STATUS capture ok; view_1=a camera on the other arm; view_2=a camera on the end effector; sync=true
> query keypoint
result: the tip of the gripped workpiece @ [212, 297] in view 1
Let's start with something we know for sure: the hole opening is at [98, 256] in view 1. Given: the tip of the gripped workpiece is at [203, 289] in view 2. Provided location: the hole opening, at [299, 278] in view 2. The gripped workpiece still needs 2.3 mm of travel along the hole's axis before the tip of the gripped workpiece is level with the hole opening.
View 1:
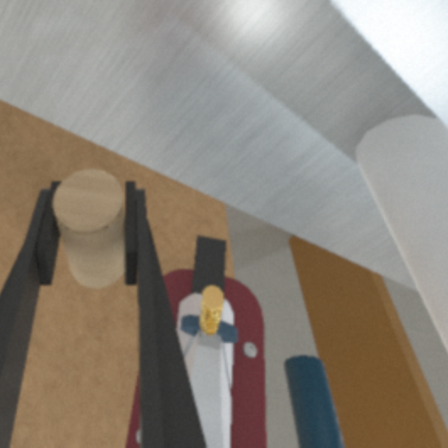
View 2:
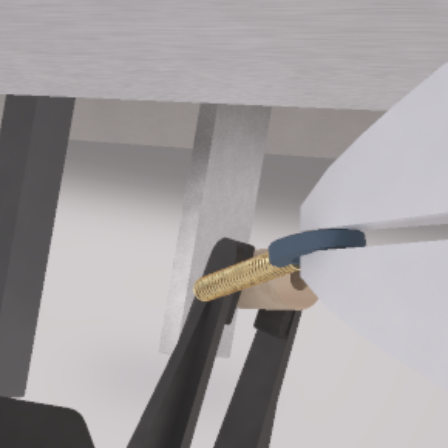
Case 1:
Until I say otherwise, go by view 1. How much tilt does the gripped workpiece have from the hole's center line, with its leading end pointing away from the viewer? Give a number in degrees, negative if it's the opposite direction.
-10

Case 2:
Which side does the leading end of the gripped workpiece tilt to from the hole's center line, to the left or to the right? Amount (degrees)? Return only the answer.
Left, 3°

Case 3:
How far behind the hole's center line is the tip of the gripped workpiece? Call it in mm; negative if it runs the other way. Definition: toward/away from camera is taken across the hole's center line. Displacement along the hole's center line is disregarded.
-8.2
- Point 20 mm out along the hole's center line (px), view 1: [105, 294]
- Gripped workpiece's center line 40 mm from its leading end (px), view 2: [332, 243]
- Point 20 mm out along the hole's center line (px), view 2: [364, 276]
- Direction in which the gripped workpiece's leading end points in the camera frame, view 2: [-0.49, 0.18, 0.85]
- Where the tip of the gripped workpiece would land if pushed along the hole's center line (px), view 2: [196, 289]
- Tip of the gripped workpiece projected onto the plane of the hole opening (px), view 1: [213, 292]
